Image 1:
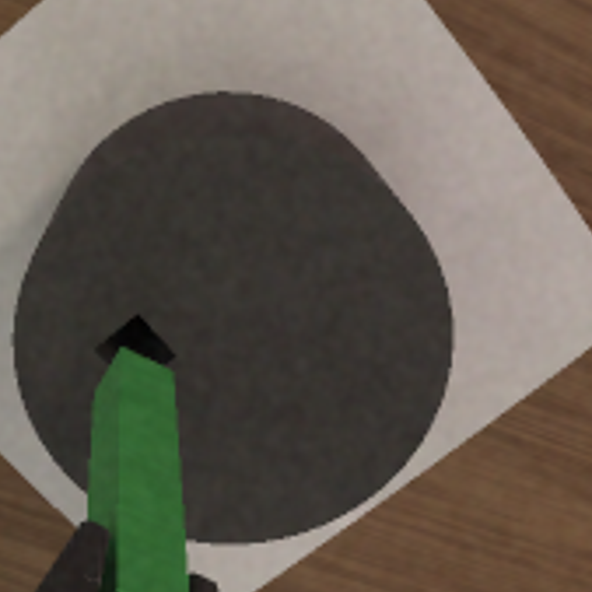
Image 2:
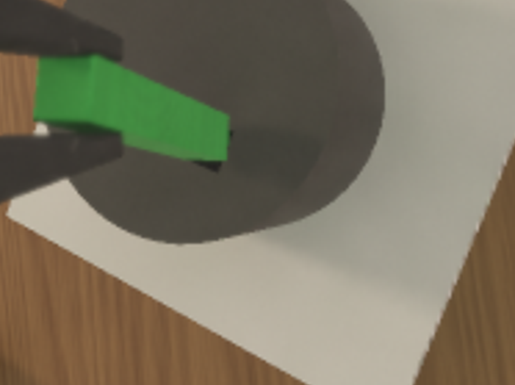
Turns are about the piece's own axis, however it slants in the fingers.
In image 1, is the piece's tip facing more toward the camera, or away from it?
Away
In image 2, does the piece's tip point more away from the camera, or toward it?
Away
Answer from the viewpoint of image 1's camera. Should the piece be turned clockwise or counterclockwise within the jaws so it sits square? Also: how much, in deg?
0°
